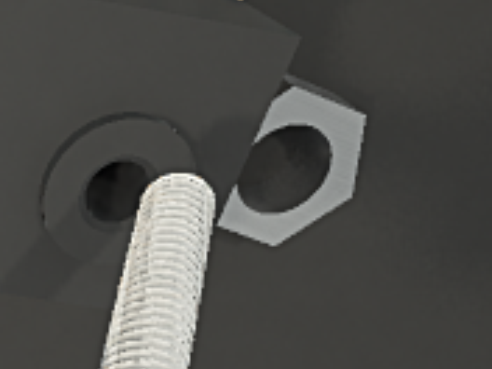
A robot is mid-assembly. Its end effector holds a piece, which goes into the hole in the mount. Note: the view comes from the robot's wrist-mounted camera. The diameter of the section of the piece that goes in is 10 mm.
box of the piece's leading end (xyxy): [142, 171, 214, 230]
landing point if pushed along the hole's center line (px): (130, 140)

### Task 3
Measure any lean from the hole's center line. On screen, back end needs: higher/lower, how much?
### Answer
Higher, 13°
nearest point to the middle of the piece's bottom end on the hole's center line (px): (163, 262)
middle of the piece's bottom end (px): (177, 202)
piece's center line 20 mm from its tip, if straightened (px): (227, 265)
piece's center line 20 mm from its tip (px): (159, 292)

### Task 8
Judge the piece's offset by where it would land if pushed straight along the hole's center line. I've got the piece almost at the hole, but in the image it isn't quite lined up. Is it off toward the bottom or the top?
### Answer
top

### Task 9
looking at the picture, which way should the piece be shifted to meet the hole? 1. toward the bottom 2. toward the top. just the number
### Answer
1

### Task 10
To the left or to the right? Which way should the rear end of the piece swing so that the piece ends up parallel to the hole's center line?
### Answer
right

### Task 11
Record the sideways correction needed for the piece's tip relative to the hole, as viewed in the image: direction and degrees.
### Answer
Left, 20°
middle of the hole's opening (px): (119, 195)
